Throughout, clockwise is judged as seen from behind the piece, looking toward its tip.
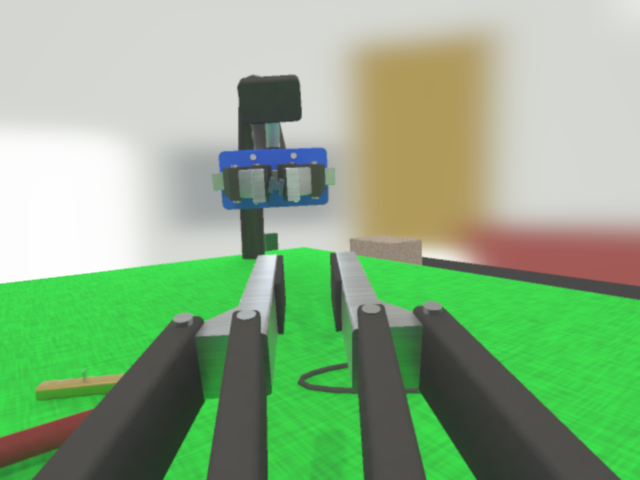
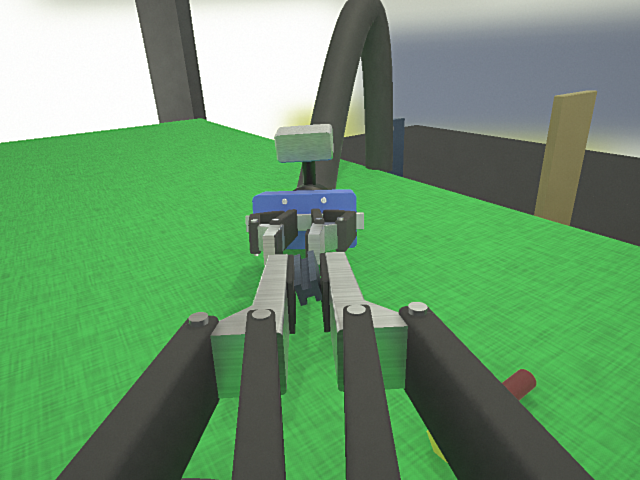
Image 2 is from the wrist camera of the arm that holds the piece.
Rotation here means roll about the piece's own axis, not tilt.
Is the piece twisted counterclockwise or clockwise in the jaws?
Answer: Counterclockwise
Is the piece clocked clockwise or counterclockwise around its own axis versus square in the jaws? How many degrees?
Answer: Counterclockwise, 14°
